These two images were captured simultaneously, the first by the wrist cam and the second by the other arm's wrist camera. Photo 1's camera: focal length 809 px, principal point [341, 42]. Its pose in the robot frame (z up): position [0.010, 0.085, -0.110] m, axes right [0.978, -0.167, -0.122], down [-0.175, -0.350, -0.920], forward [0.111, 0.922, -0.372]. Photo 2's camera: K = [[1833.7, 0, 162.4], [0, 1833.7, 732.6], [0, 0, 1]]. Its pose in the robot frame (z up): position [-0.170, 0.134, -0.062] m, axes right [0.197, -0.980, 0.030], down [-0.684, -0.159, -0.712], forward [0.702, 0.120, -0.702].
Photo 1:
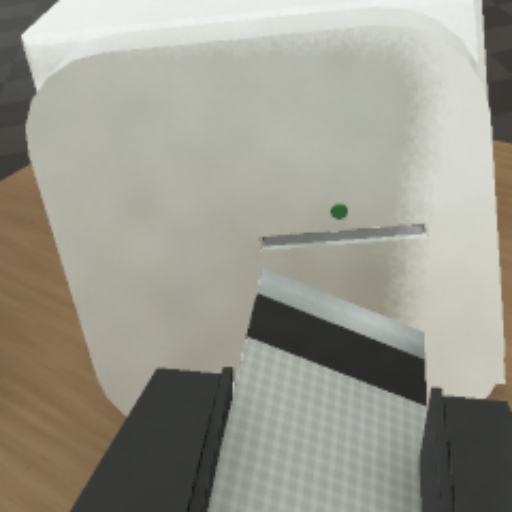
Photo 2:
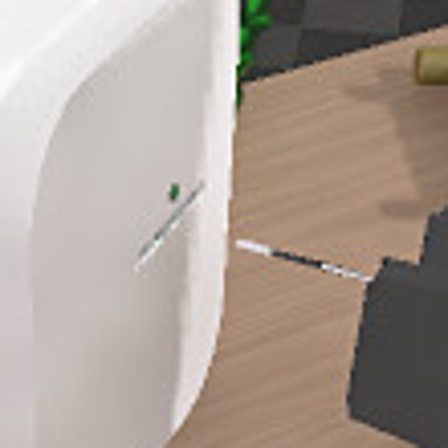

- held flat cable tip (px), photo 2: [262, 248]

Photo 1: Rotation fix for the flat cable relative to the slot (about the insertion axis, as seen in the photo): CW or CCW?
CCW
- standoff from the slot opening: 11 mm
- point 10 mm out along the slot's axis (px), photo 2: [252, 243]
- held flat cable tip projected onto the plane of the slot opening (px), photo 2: [172, 226]

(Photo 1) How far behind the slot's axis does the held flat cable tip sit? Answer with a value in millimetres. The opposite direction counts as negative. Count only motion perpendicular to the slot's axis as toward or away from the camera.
+1
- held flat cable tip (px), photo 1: [343, 302]
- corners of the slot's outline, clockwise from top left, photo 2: [205, 179], [204, 190], [136, 269], [136, 257]
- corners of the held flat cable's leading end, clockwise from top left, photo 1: [264, 268], [423, 331], [420, 336], [262, 272]
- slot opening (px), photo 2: [171, 223]
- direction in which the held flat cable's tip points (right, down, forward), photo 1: [0.07, -0.40, 0.91]
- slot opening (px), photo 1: [343, 236]

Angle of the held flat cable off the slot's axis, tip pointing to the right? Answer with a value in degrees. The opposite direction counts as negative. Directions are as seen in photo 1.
+1

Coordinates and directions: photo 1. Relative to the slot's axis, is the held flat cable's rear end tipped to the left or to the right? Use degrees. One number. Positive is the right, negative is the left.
-1
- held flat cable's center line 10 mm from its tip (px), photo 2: [344, 272]

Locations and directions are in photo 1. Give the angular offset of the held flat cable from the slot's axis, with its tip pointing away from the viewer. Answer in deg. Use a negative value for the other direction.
-1
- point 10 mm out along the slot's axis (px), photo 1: [339, 291]
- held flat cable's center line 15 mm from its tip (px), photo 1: [333, 415]
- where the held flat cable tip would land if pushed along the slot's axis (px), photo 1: [347, 241]

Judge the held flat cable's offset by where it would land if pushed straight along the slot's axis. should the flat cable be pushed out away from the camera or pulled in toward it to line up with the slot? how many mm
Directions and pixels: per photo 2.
pulled in toward the camera, 1 mm

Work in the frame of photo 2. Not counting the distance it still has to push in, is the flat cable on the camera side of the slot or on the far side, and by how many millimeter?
On the far side, 1 mm.

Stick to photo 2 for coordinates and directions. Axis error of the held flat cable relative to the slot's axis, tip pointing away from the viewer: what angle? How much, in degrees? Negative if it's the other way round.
+1

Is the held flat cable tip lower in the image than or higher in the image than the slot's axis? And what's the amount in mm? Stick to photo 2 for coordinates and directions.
0 mm
